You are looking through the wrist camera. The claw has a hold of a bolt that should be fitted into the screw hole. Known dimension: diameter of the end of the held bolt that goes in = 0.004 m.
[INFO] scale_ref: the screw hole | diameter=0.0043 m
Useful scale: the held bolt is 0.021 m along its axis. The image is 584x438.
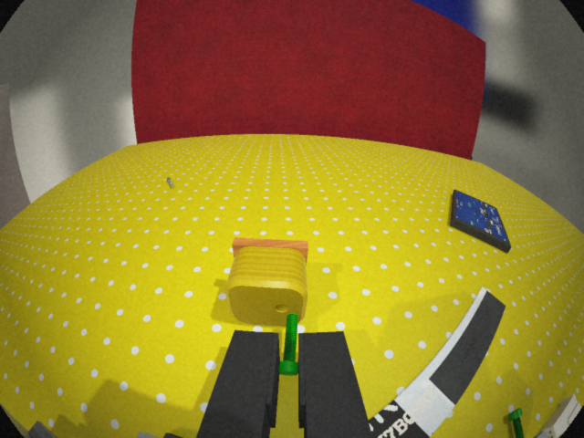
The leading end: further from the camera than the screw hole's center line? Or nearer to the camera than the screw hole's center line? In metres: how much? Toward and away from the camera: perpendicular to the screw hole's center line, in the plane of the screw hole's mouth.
further, 0.0032 m
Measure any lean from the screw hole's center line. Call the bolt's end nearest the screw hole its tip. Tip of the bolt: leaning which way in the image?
Right
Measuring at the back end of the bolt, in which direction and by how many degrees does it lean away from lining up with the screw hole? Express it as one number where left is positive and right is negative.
+3°
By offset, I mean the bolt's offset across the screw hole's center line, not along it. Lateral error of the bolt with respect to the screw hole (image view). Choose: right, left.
Right
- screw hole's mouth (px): (281, 308)
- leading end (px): (292, 315)
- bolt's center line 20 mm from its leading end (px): (288, 370)
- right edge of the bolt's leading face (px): (298, 315)
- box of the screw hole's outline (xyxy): [275, 304, 288, 311]
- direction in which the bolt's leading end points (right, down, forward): [0.06, -0.60, 0.80]
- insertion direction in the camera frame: [0.01, -0.52, 0.85]
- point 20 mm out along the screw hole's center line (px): (279, 362)
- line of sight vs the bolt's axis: 63°
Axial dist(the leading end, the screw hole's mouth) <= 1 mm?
yes
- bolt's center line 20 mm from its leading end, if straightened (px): (291, 368)
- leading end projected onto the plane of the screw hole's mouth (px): (292, 313)
